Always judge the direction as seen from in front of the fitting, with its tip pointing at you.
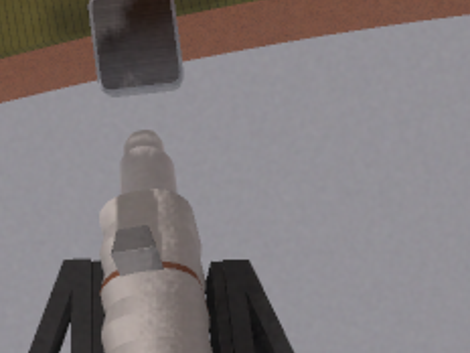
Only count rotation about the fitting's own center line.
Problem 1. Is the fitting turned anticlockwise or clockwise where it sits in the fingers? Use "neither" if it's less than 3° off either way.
clockwise
